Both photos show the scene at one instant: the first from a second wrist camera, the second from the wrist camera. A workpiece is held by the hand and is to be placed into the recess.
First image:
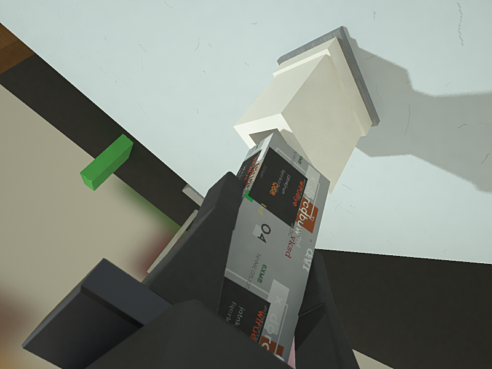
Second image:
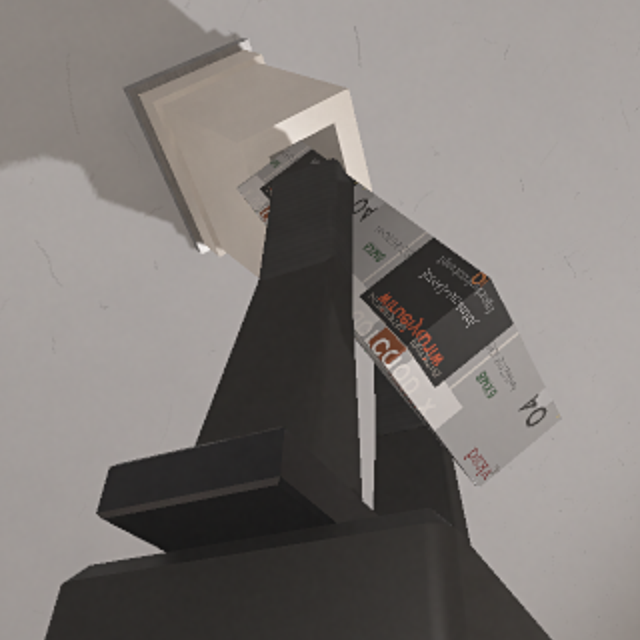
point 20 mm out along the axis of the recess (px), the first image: (263, 188)
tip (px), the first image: (289, 165)
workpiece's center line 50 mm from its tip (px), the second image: (394, 306)
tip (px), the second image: (307, 219)
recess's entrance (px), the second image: (321, 204)
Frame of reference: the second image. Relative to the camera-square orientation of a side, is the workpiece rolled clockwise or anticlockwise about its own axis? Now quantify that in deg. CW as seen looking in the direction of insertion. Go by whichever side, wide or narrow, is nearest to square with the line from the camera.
clockwise, 9°
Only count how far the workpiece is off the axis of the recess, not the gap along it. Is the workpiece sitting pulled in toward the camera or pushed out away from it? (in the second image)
Pulled in toward the camera, 4.7 mm.
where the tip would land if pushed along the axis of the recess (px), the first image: (292, 159)
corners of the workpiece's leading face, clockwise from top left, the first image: (249, 149), (273, 131), (330, 181), (301, 192)
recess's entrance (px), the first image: (281, 160)
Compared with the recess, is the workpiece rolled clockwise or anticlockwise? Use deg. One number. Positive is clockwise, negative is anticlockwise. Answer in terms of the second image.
-15
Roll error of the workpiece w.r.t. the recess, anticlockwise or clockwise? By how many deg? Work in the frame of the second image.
anticlockwise, 15°
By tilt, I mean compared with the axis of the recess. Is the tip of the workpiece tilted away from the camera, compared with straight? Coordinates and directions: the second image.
Yes
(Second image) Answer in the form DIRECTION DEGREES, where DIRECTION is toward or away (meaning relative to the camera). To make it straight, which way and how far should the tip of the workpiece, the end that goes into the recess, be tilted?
toward 10
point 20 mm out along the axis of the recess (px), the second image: (365, 227)
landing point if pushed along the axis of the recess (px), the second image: (299, 214)
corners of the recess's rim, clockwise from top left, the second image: (269, 156), (334, 122), (364, 243), (309, 278)
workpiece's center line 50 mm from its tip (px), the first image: (255, 256)
